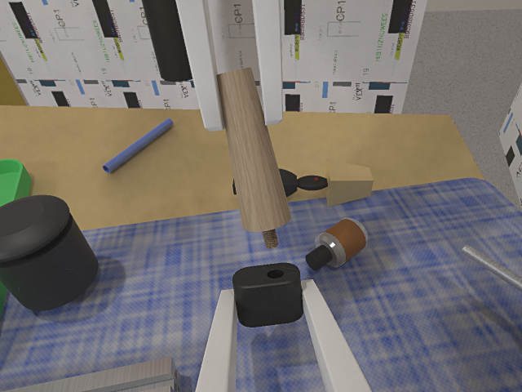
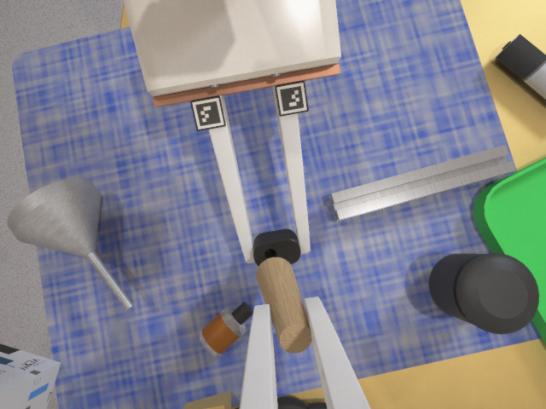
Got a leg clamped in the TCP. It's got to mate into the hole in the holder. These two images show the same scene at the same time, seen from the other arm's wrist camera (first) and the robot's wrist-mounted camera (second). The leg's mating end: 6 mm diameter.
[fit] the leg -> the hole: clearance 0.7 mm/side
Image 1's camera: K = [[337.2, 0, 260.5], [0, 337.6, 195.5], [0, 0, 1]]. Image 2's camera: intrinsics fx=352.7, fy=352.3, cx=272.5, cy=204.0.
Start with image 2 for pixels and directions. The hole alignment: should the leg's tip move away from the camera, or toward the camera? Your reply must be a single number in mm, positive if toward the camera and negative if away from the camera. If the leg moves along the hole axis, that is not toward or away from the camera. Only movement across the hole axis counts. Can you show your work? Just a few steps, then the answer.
Image 2: tip at (272, 266), hole at (270, 254)
Image 1: tip at (272, 245), hole at (275, 273)
Let g be the gap along the axis, d the offset away from image 2's camera, and s the offset to the right in image 2
s ≈ 0.2 mm
In image 2 it looks 7.0 mm out along the axis: 0.39 g + 0.92 d = 7.0
In image 1 it looks 11.8 mm out along the axis: 0.86 g + 0.52 d + 0.03 s = 11.8
Solving: g = 12.3 mm, d = 2.4 mm
Answer: 2.4
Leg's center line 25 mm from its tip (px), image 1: (260, 192)
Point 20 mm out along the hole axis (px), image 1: (270, 232)
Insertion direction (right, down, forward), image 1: [0.11, 0.94, 0.31]
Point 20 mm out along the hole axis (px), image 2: (271, 267)
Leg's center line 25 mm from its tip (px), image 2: (278, 284)
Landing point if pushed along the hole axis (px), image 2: (271, 258)
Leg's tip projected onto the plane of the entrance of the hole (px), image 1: (274, 270)
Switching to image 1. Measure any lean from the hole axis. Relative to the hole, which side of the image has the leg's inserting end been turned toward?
Right
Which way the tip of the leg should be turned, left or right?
It should be turned to the left.
